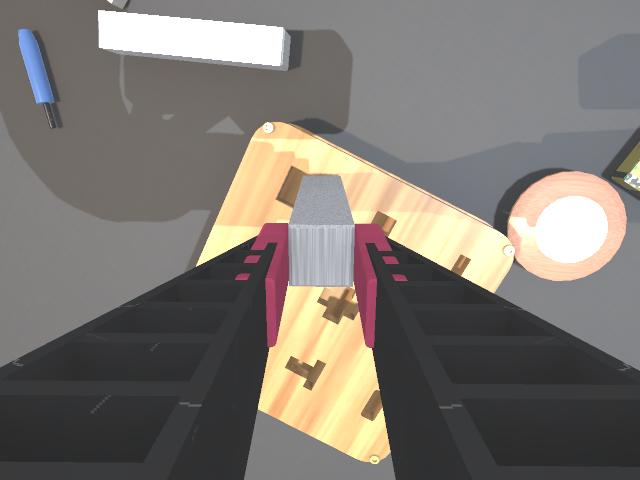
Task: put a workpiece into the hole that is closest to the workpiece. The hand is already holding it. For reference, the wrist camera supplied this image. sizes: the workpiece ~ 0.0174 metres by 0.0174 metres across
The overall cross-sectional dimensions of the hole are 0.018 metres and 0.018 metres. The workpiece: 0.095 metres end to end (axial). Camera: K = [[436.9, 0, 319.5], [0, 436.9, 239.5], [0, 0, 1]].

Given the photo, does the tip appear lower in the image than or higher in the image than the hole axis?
Lower
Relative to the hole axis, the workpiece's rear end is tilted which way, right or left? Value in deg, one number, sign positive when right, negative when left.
+6
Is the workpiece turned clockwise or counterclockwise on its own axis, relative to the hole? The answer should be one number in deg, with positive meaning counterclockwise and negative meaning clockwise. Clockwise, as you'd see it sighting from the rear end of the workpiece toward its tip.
+26
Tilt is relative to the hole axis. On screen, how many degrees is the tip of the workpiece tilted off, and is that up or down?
3°, up
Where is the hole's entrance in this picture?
(300, 191)
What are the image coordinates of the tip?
(321, 193)
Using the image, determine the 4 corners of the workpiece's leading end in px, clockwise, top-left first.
(305, 177), (338, 177), (338, 210), (305, 209)
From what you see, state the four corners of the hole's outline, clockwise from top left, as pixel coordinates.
(291, 165), (325, 183), (308, 216), (275, 199)
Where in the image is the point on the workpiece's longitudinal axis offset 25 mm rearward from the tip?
(321, 204)
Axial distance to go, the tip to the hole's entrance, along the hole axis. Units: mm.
Can't tell exactly from nearly end-on: roughly 0 to 14 mm. A look from the side would settle it.
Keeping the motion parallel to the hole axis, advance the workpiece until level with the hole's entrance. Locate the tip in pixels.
(322, 193)
